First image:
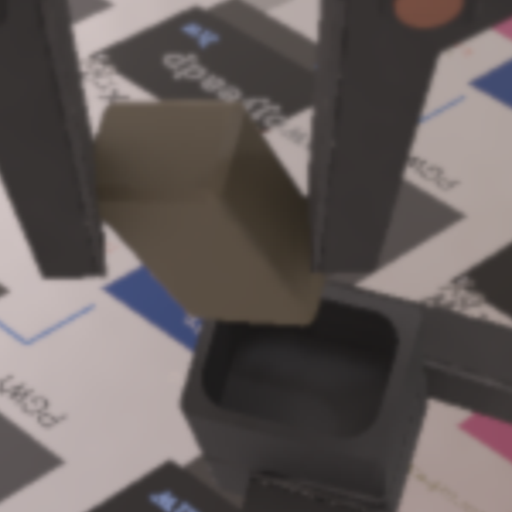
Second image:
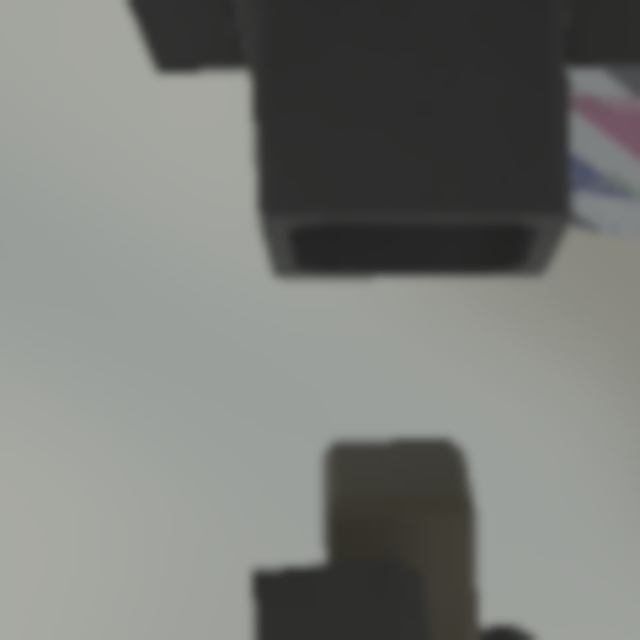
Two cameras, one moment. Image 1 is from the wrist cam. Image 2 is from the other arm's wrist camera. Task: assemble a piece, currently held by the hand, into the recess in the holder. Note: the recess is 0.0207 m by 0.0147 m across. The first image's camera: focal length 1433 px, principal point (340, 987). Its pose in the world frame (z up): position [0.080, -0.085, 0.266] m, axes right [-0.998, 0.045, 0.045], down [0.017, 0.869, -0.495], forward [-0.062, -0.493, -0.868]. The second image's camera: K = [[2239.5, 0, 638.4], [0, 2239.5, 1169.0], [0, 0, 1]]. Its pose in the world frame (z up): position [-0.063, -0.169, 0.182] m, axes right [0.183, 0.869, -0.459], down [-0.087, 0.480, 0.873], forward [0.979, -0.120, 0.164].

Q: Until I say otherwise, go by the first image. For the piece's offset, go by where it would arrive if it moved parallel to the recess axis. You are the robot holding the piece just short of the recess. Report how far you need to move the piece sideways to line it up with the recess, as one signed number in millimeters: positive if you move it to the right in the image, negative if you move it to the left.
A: +1.5 mm
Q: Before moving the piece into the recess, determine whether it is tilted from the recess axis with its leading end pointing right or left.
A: Right
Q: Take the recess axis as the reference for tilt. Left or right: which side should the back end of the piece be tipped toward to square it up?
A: Right
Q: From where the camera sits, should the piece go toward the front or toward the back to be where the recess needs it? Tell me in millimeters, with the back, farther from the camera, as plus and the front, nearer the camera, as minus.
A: -2.8 mm
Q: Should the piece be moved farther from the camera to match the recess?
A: No
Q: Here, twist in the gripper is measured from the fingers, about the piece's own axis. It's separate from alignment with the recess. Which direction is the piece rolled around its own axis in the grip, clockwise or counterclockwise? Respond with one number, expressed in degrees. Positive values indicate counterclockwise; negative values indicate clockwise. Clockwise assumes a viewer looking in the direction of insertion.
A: -21.1
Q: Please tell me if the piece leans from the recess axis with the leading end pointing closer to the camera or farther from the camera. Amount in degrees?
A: Closer, 9.6°
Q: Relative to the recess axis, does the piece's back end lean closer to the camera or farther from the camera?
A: Farther
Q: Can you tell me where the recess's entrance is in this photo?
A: (299, 360)
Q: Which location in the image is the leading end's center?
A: (263, 281)
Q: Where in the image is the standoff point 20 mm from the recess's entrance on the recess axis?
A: (273, 263)
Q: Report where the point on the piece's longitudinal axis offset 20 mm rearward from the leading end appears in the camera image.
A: (164, 155)
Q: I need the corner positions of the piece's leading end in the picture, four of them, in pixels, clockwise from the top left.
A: (217, 243), (331, 247), (310, 321), (197, 314)
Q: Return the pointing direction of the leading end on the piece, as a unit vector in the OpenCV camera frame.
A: [0.40, 0.12, 0.91]
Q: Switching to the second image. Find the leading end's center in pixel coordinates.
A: (395, 466)
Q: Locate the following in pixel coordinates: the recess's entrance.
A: (412, 249)
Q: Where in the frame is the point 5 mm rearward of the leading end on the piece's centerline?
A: (399, 544)
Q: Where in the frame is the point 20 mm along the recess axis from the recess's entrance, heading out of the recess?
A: (427, 588)
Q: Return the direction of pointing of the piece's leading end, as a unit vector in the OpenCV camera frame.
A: [0.01, -0.84, -0.54]
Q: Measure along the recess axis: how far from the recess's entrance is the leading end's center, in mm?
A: 12.5 mm
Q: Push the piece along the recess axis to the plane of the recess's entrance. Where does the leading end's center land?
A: (385, 257)
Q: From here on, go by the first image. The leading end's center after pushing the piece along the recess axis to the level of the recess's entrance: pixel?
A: (279, 340)
